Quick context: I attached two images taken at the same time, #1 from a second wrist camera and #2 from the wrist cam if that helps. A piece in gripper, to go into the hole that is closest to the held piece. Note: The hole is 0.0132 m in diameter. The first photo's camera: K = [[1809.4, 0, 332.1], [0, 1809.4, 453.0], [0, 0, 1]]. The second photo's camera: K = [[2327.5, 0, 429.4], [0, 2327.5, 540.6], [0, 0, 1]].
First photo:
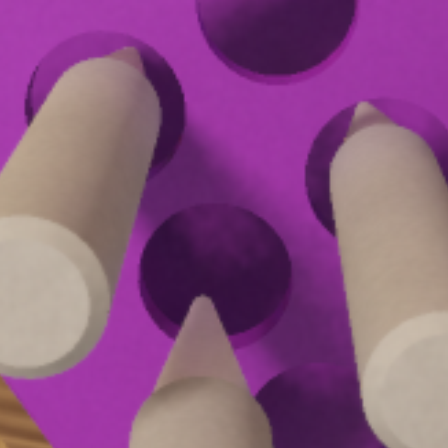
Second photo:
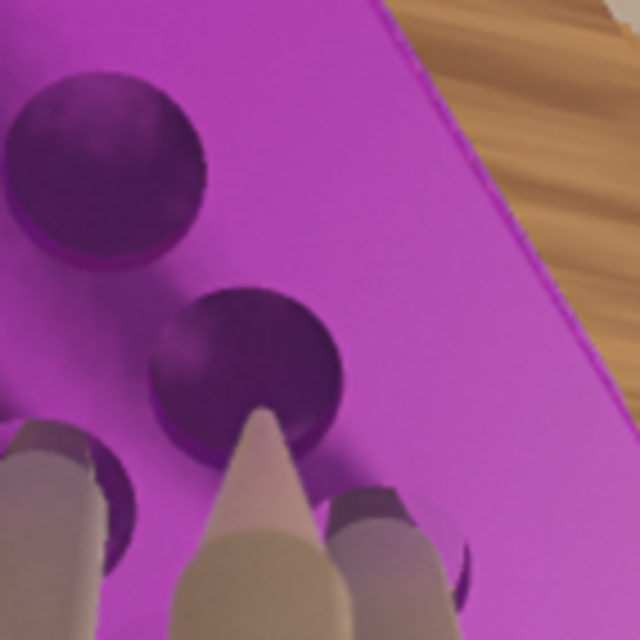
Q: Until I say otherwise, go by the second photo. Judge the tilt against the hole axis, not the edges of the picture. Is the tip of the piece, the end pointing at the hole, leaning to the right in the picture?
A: Yes
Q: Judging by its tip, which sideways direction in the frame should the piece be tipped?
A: Left
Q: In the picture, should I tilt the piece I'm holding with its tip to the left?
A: Yes
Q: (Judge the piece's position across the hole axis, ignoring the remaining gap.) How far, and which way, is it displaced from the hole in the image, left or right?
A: 1 mm right
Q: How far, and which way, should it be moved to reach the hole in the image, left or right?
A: 1 mm left
